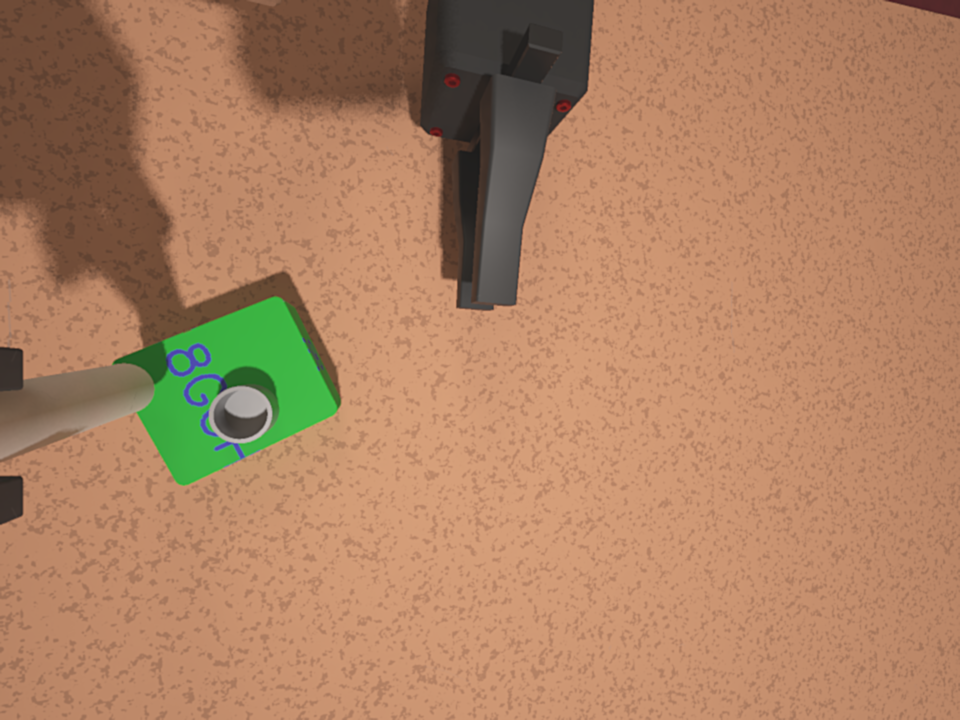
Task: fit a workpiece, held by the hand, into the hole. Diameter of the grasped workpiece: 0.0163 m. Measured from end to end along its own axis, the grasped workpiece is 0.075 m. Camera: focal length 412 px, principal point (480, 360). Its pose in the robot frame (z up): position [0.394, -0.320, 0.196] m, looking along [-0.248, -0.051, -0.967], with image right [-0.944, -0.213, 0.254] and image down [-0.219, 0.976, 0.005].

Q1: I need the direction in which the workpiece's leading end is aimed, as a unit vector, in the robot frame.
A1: [0.02, -0.08, -1.00]
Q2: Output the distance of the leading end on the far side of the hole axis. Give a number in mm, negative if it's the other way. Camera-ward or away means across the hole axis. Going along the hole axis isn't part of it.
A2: 29.7
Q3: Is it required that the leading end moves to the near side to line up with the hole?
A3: yes
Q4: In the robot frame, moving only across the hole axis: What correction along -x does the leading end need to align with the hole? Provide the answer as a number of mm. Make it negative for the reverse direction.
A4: 34.4
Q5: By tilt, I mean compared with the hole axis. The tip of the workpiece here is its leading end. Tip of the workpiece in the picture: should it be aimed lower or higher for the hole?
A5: lower
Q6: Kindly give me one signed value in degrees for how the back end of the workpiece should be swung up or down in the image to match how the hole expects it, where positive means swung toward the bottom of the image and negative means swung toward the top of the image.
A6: -5°
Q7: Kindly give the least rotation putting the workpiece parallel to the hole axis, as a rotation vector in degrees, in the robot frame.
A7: [5, 1, 0]
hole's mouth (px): (240, 414)
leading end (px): (124, 388)
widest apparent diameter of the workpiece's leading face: 60 px
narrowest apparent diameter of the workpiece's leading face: 50 px
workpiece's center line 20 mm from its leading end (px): (83, 399)
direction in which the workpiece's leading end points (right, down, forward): [-0.25, -0.09, 0.96]
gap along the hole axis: 1.8 mm
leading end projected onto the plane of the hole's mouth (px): (128, 388)
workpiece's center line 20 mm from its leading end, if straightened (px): (82, 393)
